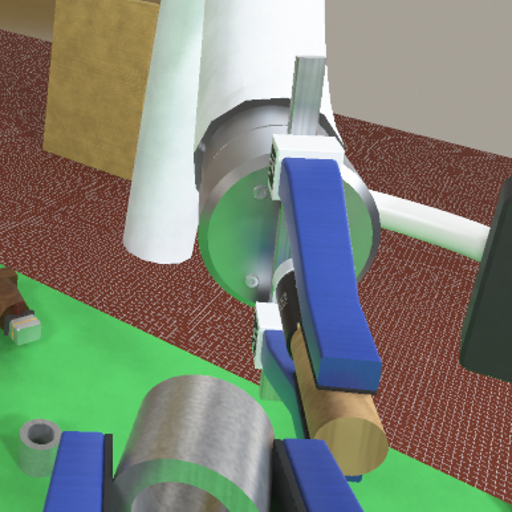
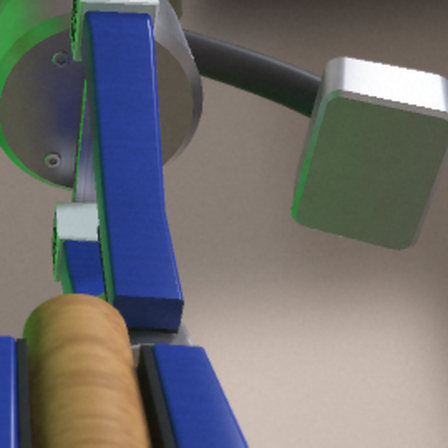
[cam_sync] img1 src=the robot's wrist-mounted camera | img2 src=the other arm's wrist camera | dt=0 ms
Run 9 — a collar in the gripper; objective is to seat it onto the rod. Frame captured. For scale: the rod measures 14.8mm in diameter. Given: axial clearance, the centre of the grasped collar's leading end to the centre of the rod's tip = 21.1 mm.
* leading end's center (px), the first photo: (204, 431)
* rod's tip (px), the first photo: (350, 446)
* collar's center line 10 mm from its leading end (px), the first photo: (195, 472)
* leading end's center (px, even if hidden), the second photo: (148, 405)
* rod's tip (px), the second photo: (74, 337)
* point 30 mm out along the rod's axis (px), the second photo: (60, 223)
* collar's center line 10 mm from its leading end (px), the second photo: (137, 373)
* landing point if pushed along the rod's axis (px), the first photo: (204, 362)
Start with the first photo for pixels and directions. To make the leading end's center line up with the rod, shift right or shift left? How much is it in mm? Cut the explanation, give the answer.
26 mm right
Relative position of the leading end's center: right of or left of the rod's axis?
left
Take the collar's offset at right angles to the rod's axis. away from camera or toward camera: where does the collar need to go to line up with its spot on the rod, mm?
away from camera, 23 mm
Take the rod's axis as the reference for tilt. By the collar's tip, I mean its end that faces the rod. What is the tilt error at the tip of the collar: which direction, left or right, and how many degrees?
Right, 8°
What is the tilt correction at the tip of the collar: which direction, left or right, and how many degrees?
Left, 8°
